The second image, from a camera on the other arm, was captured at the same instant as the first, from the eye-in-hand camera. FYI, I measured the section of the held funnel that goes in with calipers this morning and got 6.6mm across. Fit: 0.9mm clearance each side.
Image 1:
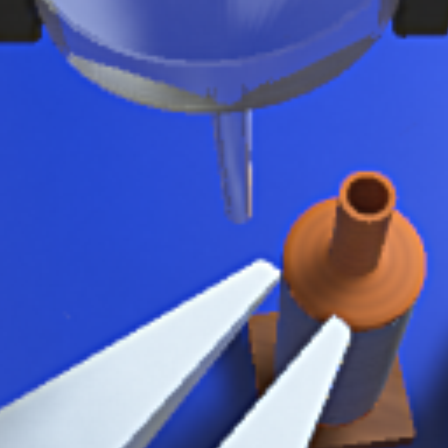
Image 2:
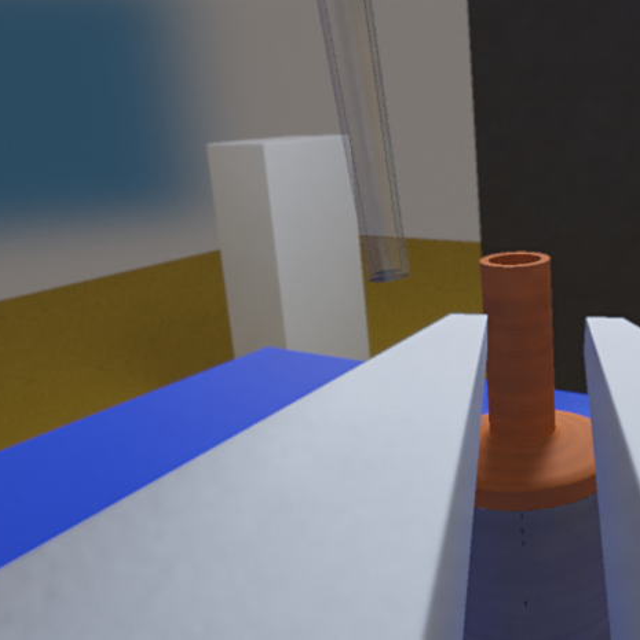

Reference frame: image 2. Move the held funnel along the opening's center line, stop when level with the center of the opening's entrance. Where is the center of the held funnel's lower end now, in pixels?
(390, 294)
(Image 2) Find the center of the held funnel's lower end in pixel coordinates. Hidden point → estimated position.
(388, 277)
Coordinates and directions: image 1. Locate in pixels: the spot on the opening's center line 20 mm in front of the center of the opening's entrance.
(378, 146)
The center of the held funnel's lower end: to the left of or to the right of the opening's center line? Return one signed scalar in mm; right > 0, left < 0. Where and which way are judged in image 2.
-17.8
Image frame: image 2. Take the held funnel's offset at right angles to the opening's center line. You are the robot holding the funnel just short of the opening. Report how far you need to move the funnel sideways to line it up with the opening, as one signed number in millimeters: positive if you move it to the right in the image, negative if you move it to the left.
+17.8 mm
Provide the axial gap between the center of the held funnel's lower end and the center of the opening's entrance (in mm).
2.2
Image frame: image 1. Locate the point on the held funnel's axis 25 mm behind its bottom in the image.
(232, 139)
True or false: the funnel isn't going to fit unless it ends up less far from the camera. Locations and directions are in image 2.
False
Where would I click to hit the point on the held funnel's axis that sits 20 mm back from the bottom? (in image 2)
(364, 122)
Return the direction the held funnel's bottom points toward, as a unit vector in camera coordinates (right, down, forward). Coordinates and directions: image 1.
[0.10, 0.54, 0.84]
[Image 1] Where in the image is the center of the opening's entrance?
(367, 195)
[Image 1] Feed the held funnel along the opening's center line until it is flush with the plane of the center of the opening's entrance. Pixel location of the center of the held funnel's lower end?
(238, 216)
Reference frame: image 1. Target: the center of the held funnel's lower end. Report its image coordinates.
(238, 211)
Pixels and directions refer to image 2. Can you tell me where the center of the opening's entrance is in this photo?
(514, 259)
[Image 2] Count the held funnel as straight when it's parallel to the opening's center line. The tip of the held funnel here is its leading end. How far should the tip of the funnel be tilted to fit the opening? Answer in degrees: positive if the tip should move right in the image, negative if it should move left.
-4°
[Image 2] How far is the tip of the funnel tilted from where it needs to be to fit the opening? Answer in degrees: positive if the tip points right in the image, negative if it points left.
+4°
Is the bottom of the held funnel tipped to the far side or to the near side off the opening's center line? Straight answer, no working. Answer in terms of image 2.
Near side
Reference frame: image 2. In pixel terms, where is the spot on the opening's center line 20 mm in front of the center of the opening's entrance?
(508, 128)
